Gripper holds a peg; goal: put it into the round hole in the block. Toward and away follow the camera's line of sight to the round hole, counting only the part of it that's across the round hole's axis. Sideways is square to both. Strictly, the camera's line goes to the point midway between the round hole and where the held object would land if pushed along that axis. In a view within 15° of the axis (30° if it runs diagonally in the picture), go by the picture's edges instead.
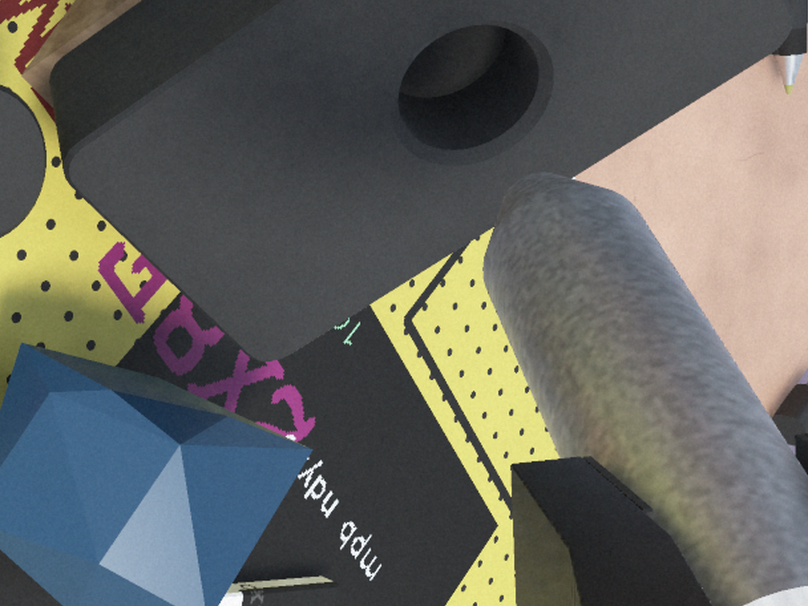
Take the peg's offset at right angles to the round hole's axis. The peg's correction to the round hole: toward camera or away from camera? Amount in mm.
Toward camera, 1 mm.
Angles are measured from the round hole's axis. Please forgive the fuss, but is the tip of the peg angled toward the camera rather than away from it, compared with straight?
No
